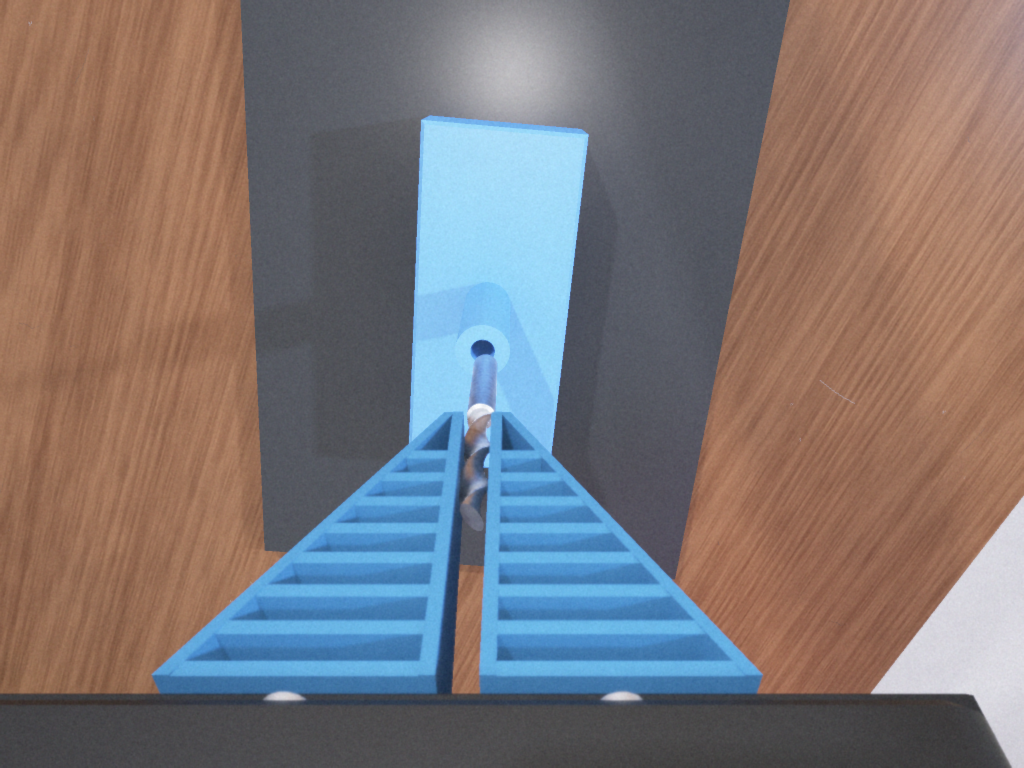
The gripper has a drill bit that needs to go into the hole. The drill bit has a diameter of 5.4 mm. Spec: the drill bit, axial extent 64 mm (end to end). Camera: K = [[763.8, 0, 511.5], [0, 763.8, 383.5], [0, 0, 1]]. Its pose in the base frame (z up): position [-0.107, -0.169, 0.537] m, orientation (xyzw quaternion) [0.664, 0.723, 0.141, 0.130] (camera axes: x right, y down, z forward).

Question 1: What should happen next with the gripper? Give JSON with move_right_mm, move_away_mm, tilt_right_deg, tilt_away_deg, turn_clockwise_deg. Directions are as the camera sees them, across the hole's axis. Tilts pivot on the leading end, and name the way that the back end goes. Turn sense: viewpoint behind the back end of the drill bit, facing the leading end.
{"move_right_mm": -1.0, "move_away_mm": -1.1, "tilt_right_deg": 0, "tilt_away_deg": 0, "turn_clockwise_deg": 0}
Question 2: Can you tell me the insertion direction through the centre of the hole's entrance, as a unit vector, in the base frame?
[0.00, 0.00, -1.00]
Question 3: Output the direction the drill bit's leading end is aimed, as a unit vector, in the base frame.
[0.00, 0.00, -1.00]
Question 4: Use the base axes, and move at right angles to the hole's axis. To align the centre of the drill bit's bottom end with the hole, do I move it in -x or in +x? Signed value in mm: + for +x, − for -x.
-1.1
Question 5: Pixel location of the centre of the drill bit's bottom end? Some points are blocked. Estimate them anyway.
[485, 364]
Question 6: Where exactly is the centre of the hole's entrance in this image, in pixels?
[482, 351]
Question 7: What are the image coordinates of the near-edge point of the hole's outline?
[483, 339]
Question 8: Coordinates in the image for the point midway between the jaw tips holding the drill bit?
[478, 436]
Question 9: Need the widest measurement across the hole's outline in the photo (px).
25
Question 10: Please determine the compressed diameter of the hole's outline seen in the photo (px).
23
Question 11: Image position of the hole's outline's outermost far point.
[481, 362]
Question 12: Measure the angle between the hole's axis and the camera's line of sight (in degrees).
20
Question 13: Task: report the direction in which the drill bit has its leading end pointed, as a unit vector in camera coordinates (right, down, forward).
[0.00, -0.38, 0.93]
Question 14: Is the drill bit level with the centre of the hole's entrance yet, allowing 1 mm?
No
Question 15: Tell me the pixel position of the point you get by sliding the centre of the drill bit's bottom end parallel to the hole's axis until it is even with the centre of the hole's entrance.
[486, 356]
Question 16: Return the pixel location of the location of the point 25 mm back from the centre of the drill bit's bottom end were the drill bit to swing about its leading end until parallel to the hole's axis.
[481, 410]
